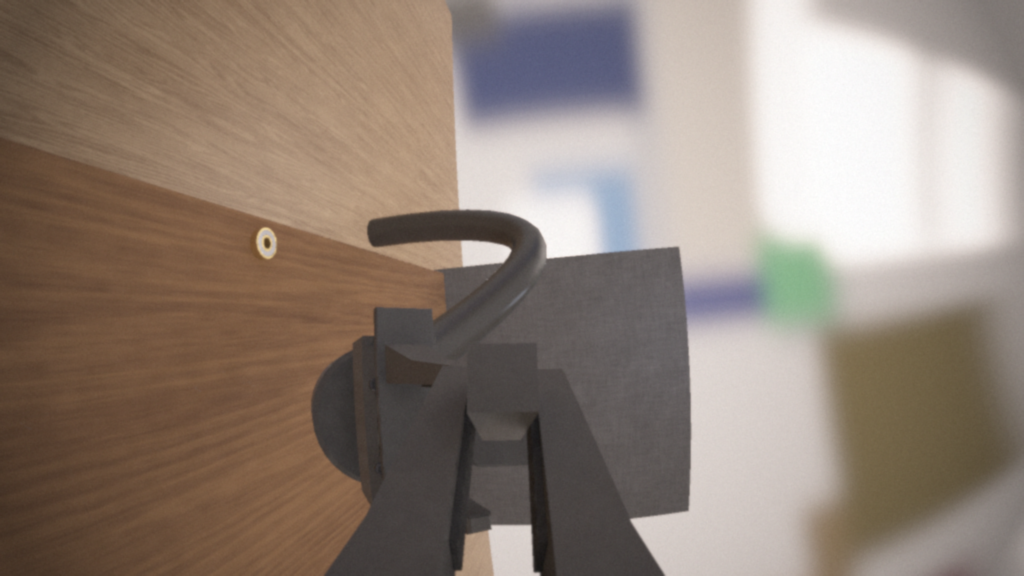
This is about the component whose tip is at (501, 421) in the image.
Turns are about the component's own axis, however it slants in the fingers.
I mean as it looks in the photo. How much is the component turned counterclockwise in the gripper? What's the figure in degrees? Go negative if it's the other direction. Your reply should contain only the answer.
2.5
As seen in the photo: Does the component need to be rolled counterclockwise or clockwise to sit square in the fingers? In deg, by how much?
2.5 degrees clockwise
